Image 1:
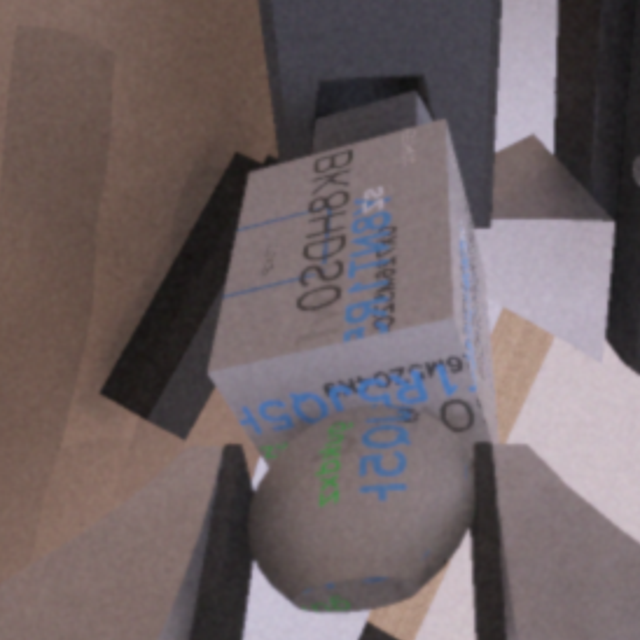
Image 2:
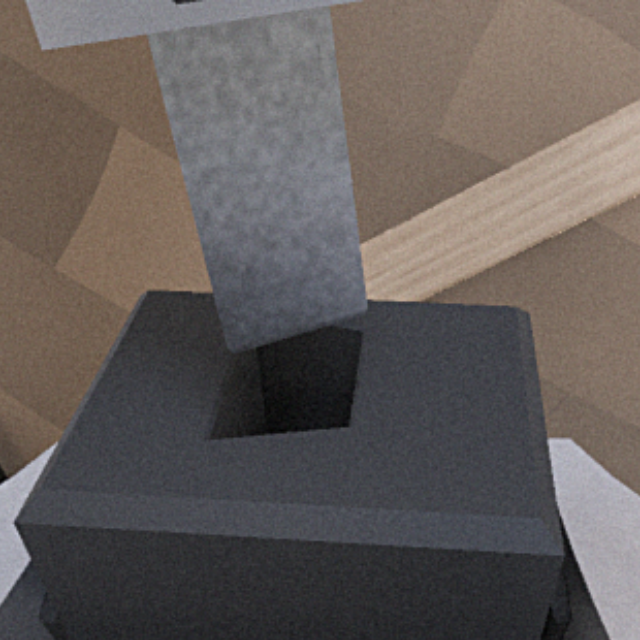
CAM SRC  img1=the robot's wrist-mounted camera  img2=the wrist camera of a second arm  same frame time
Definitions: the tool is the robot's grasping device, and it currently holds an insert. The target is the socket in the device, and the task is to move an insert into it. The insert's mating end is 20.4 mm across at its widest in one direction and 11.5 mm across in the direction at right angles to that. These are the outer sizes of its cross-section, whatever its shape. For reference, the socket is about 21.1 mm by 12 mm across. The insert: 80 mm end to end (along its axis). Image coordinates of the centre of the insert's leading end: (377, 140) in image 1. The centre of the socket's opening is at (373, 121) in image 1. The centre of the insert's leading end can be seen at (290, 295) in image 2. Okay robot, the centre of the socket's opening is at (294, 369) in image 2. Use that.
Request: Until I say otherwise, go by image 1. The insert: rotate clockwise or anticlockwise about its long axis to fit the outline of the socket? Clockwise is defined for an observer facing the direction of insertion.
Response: clockwise
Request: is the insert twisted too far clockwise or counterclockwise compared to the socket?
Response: counterclockwise
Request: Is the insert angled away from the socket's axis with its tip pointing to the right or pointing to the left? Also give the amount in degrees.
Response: 8.5 degrees right
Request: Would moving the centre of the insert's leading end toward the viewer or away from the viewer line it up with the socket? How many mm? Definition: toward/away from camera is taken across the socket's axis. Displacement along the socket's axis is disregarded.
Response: 0.2 mm away
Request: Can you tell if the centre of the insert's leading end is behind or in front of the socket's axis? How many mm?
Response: 0.2 mm in front
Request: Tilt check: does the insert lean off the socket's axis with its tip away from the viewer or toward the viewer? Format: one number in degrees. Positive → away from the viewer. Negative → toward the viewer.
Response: -6.3
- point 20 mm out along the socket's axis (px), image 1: (386, 174)
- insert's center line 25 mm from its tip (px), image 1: (373, 241)
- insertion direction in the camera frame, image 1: [-0.12, -0.71, 0.70]
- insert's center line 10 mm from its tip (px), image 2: (267, 176)
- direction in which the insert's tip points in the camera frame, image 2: [0.12, 0.79, 0.60]
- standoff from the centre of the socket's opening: 7.9 mm
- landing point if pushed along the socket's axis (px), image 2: (295, 369)
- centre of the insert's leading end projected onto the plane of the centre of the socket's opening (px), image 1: (373, 120)
